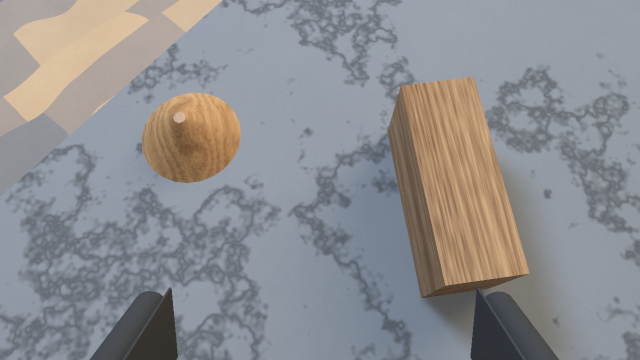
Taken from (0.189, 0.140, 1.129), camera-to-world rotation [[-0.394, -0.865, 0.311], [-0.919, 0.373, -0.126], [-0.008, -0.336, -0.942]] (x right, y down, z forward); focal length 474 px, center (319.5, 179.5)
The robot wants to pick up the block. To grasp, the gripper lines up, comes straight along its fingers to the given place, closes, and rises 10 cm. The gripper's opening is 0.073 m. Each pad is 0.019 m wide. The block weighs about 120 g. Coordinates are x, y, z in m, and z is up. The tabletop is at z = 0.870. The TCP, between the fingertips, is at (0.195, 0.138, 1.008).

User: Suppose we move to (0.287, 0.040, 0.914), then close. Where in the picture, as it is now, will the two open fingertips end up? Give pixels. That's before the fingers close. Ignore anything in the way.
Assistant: (357, 84) and (499, 83)

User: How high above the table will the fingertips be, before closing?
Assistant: 0.044 m

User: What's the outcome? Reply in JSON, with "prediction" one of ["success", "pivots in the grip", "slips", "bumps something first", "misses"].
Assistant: {"prediction": "success"}

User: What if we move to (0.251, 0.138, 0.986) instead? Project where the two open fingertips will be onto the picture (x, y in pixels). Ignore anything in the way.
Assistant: (143, 160) and (367, 159)

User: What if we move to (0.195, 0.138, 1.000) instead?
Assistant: (183, 324) and (464, 324)

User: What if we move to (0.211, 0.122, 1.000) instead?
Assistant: (219, 243) and (484, 243)

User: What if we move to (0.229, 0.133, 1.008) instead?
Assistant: (153, 195) and (426, 194)

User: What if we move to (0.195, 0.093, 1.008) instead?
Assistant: (343, 250) and (628, 250)

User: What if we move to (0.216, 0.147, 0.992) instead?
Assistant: (137, 267) and (391, 267)

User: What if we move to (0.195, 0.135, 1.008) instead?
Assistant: (186, 317) and (483, 318)

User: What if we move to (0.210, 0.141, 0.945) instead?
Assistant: (204, 295) and (396, 295)
